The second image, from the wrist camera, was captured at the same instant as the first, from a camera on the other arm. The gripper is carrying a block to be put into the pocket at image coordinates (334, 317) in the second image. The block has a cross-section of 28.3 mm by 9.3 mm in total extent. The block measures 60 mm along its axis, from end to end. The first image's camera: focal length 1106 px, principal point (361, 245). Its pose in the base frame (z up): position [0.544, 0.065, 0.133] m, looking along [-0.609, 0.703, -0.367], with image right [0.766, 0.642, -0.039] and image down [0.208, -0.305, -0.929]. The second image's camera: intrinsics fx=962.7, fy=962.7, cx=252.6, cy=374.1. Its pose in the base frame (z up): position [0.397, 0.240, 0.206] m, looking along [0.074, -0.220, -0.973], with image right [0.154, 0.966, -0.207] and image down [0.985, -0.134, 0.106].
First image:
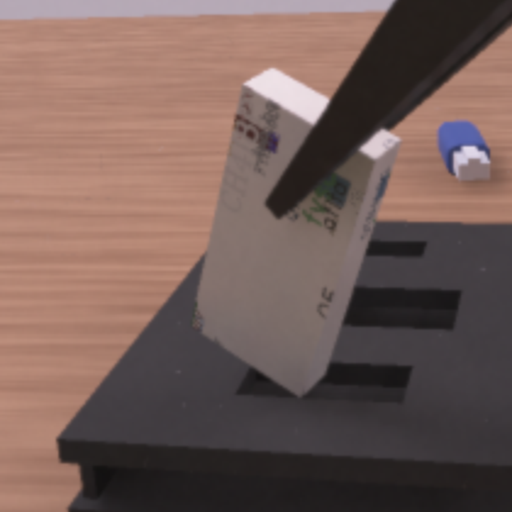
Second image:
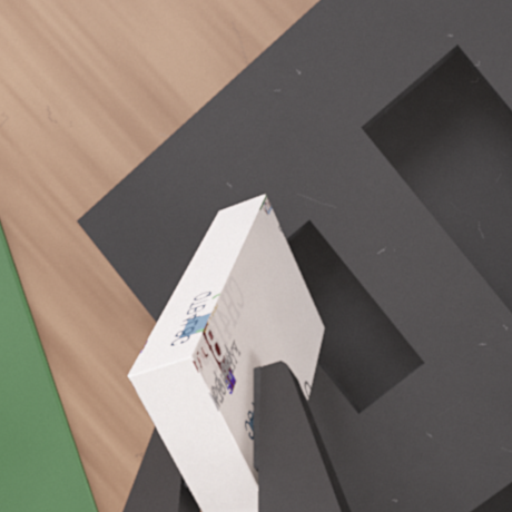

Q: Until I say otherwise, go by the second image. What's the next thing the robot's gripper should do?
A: Swing the block's tail end 23.8° up in the image, pivoting on its tip. Twist it 20.1° counterclockwise, as seen from its tail end. Shift the block 11 mm right and 9 mm down in the image. Then slide it straight in.
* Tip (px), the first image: (257, 350)
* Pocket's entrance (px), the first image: (325, 379)
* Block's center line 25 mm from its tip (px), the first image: (281, 261)
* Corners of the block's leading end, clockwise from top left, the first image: (190, 326), (217, 305), (324, 374), (300, 398)
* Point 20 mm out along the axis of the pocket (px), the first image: (320, 293)
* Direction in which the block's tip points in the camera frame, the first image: [-0.25, 0.75, 0.61]
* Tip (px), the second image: (273, 270)
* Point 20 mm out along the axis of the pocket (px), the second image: (319, 322)
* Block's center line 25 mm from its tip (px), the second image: (250, 332)
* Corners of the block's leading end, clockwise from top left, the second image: (219, 211), (265, 193), (324, 327), (280, 341)
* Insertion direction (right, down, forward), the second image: [0.21, -0.11, 0.97]
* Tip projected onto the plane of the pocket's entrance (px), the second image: (280, 270)
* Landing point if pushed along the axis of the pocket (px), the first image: (260, 382)
